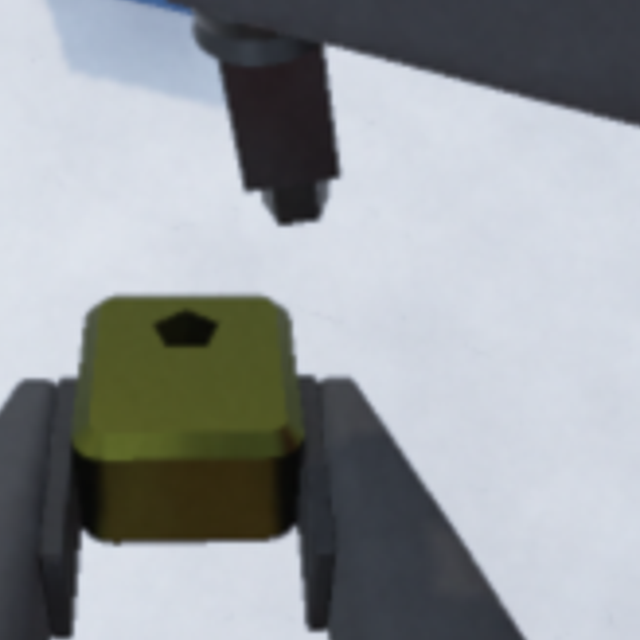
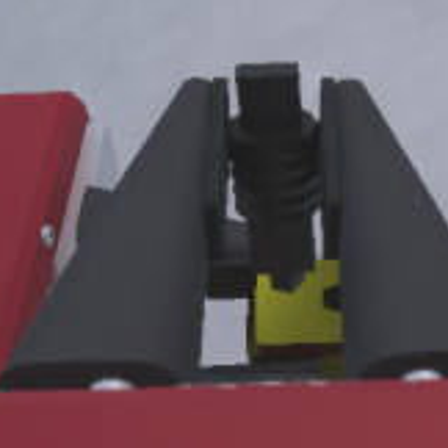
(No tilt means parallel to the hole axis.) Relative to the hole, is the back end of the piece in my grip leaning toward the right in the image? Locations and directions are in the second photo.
No
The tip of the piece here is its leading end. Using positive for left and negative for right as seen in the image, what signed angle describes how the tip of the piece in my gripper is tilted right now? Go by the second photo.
-4°
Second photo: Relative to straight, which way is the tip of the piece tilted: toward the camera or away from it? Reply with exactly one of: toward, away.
toward
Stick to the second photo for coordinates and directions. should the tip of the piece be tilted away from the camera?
yes
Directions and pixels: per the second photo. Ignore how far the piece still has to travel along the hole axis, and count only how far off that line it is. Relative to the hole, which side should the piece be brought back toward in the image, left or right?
Right
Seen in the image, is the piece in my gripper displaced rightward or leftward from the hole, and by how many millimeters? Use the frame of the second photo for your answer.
Leftward, 11 mm
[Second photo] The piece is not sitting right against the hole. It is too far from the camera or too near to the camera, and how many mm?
Too near to the camera, by 12 mm.
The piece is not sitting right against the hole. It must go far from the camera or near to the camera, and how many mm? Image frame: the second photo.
Far from the camera, by 12 mm.
